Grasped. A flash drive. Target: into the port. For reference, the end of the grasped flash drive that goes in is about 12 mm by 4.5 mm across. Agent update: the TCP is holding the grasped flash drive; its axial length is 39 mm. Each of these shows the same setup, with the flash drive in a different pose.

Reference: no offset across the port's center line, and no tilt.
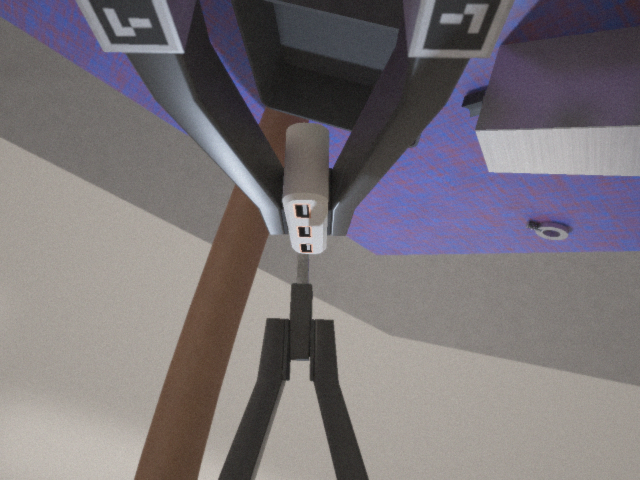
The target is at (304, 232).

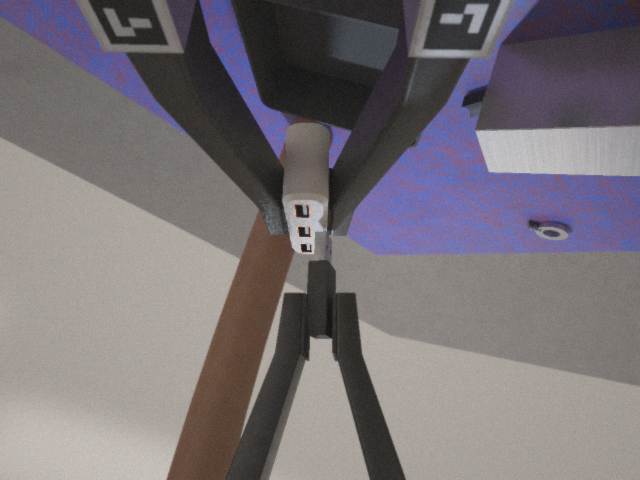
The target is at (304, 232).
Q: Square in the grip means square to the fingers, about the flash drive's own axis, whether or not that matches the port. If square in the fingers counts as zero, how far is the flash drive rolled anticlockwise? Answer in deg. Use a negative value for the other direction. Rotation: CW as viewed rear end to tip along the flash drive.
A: 8
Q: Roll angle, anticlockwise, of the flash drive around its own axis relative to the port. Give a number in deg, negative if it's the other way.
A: 13
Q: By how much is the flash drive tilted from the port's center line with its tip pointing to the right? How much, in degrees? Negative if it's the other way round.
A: 1
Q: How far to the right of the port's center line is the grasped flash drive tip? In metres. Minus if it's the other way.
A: 0.0078

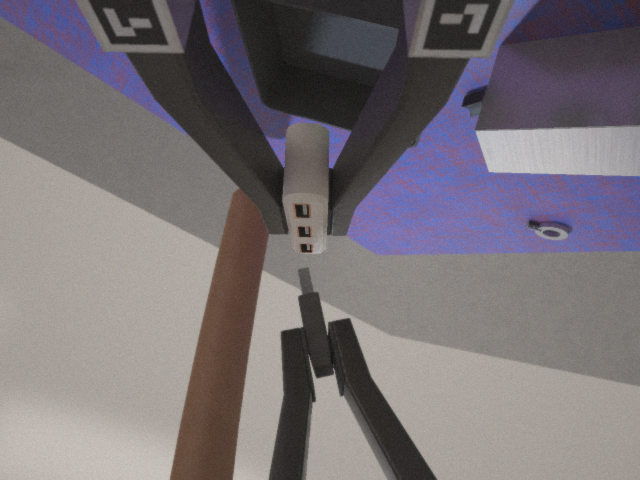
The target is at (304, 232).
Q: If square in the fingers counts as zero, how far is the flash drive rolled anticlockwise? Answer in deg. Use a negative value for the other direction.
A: 3
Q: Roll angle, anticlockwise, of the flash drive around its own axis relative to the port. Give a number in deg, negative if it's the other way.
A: 3
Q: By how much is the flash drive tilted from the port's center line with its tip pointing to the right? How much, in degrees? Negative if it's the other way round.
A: -12
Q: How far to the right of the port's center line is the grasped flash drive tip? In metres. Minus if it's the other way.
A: 0.0006

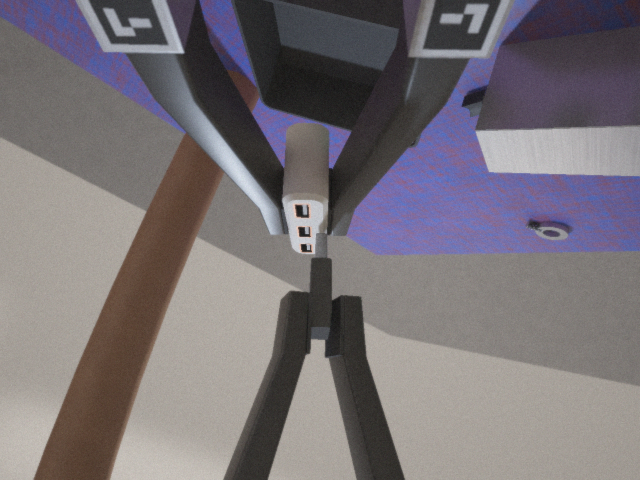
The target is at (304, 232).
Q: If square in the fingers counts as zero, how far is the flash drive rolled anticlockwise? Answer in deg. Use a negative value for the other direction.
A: 13
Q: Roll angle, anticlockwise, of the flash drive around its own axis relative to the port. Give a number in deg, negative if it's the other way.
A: -3
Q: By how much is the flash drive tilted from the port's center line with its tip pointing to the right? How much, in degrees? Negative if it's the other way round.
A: 0
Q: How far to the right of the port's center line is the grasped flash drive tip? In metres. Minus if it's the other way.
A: 0.0068

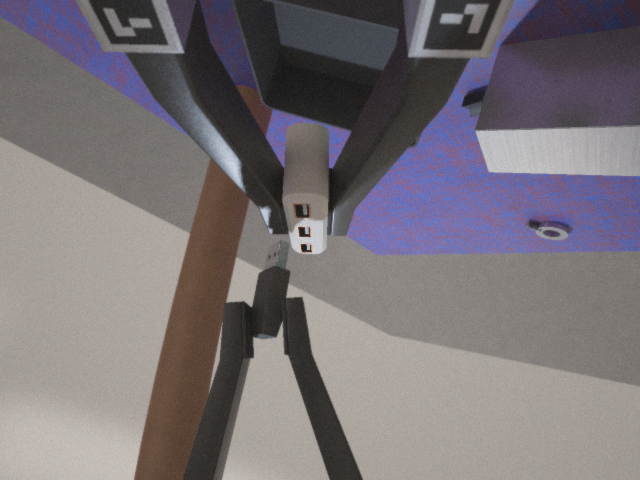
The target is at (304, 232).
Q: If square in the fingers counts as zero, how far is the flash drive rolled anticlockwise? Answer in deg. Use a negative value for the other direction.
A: -32
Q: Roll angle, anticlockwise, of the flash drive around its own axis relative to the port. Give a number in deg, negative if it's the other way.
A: -32
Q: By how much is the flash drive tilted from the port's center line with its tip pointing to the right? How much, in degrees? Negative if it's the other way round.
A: 7
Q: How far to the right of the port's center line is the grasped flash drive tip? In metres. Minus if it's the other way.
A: -0.0102

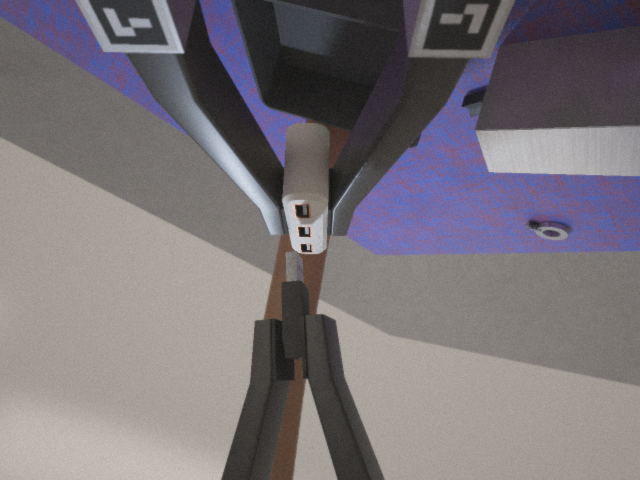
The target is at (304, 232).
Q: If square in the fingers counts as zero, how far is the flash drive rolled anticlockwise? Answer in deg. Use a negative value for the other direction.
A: -9
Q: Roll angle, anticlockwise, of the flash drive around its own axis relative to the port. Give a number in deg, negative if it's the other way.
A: 8
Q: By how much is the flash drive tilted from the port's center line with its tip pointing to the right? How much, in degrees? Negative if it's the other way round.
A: -4
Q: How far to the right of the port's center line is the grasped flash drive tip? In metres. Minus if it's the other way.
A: -0.0037

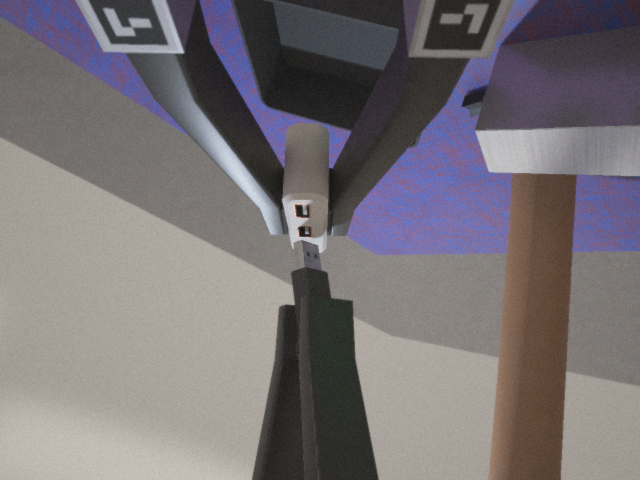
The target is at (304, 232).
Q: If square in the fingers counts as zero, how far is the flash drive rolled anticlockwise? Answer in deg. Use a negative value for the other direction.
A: -30
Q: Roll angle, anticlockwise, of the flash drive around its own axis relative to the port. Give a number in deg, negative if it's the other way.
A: 34
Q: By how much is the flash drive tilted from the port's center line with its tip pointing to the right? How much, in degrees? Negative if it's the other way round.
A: -9
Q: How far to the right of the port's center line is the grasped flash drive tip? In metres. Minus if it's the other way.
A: 0.0007

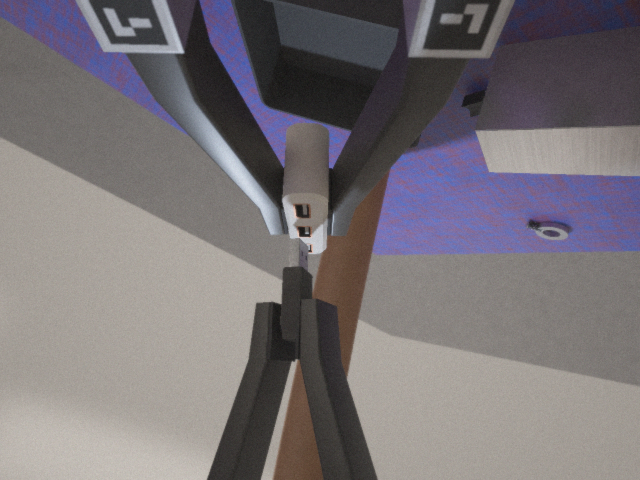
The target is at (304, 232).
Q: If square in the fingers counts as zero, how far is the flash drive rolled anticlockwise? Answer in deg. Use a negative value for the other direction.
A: -11
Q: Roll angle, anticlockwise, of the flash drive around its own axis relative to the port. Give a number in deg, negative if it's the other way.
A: 15
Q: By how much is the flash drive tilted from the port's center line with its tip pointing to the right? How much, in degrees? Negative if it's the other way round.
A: 0
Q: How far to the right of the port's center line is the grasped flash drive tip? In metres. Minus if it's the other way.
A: -0.0020
